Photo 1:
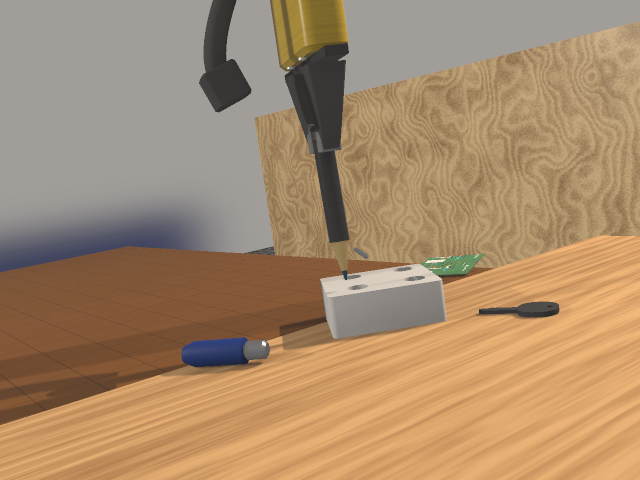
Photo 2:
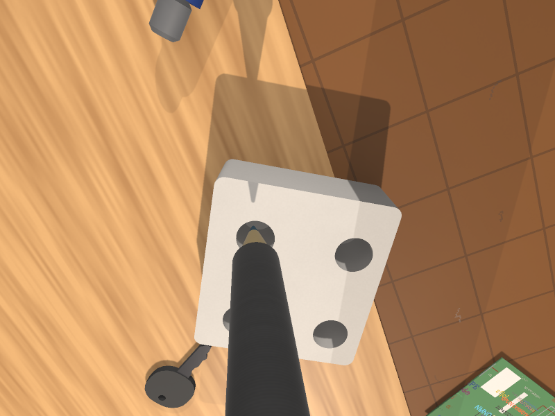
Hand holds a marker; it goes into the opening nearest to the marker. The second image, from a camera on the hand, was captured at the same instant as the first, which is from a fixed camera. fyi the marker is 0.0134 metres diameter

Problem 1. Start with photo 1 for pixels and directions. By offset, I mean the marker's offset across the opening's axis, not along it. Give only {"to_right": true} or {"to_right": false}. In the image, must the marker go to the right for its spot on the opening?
{"to_right": true}
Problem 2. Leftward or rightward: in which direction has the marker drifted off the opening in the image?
Leftward
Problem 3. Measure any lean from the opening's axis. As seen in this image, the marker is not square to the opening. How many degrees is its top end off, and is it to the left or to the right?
2 degrees, to the left
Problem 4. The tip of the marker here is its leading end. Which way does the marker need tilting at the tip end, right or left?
Left
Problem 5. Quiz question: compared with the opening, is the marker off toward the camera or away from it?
Toward it
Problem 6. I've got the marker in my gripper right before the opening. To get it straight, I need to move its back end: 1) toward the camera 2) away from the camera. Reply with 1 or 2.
1
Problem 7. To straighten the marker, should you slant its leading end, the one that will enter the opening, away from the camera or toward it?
away
